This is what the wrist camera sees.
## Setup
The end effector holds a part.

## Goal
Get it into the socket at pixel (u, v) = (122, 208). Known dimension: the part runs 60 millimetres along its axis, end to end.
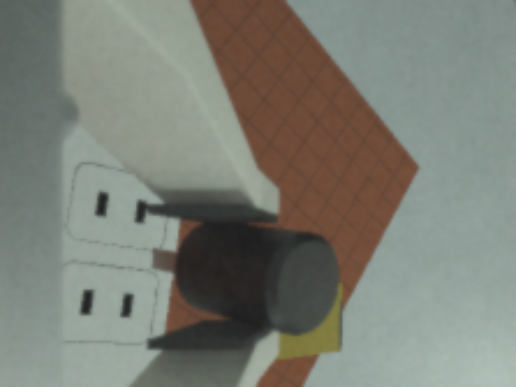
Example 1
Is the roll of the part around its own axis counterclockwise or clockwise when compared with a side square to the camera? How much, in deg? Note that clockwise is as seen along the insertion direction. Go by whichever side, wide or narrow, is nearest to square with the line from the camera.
10.9° counterclockwise
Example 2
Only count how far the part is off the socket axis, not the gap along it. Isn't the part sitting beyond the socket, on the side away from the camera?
Yes
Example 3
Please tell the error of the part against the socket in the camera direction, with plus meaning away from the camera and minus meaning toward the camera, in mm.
+3.9 mm
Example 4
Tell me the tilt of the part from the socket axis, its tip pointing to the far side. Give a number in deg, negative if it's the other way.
-8.1
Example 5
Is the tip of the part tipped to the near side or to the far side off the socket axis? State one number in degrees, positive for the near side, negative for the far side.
8.1
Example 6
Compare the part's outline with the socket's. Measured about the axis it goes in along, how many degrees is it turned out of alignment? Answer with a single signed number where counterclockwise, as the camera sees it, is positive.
+8.2 degrees
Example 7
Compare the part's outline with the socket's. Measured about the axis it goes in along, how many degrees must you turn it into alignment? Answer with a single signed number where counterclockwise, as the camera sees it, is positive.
-8.2 degrees
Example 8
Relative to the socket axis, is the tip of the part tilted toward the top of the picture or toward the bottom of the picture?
up
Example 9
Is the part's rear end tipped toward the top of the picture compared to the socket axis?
no
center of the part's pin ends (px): (172, 257)
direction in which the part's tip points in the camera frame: [-0.80, -0.11, 0.59]
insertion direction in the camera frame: [-0.71, 0.00, 0.71]
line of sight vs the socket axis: 20.2°
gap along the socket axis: 26.8 mm
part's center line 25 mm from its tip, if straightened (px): (211, 257)
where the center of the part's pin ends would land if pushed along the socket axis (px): (138, 257)
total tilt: 10.9°
